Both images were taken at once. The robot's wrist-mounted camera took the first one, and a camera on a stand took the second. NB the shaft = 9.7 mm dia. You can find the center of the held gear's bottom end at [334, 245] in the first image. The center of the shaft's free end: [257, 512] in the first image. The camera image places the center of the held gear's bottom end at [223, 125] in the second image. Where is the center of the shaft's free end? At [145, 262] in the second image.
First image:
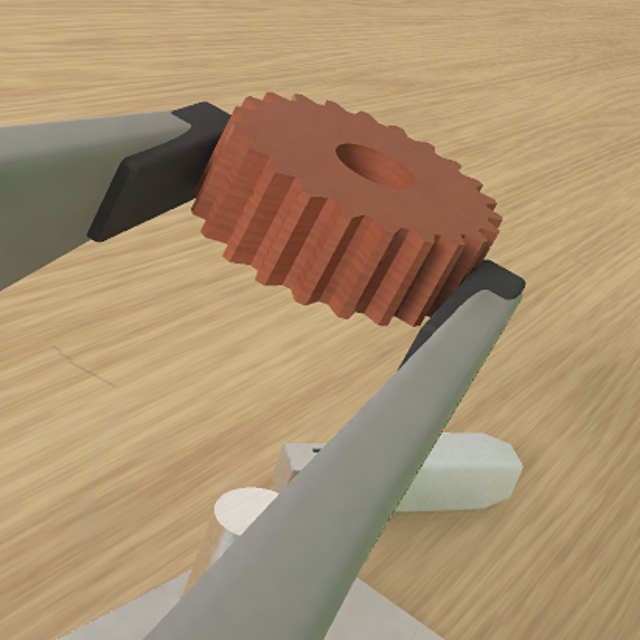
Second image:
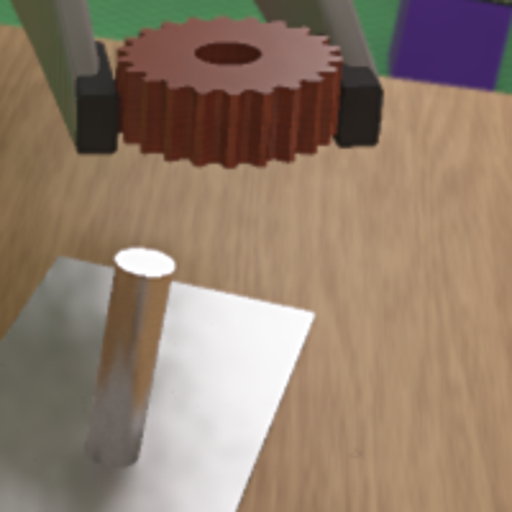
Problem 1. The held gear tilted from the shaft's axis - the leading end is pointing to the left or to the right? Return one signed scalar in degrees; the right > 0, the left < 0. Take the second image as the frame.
+7
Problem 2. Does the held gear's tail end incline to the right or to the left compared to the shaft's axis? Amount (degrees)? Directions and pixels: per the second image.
7° left
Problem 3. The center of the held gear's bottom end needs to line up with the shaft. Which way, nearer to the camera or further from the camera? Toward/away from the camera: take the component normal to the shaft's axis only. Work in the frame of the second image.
further
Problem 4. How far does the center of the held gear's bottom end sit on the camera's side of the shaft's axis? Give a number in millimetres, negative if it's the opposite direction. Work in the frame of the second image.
+11.3
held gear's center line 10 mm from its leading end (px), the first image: [368, 180]
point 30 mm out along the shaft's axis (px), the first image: [335, 305]
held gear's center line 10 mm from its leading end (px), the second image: [227, 66]
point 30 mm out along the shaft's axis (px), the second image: [174, 99]
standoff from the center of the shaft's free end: 31.0 mm
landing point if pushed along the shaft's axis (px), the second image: [190, 298]
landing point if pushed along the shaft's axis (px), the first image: [260, 444]
